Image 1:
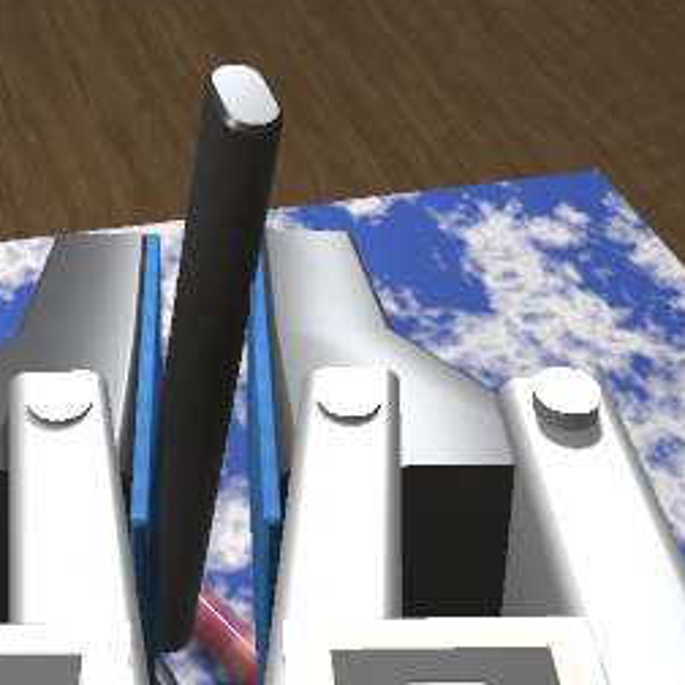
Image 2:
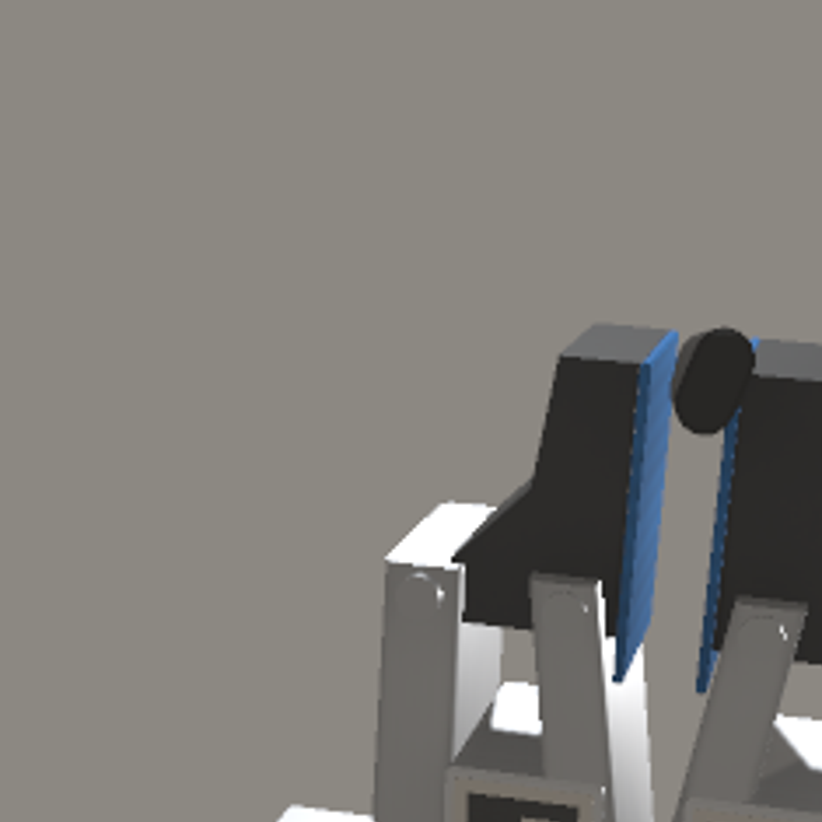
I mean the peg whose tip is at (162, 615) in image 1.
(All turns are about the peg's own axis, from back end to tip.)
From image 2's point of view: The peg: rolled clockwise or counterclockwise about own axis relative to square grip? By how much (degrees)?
Clockwise, 18.1°

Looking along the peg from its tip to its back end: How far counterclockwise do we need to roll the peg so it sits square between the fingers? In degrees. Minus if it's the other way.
18.1

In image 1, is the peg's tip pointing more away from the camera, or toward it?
Away

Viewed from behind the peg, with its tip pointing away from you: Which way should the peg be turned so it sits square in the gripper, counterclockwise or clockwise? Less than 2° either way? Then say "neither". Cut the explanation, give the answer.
Clockwise

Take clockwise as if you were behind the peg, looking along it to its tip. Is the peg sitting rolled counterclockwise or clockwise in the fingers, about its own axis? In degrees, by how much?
Counterclockwise, 18.1°

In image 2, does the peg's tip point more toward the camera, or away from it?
Toward
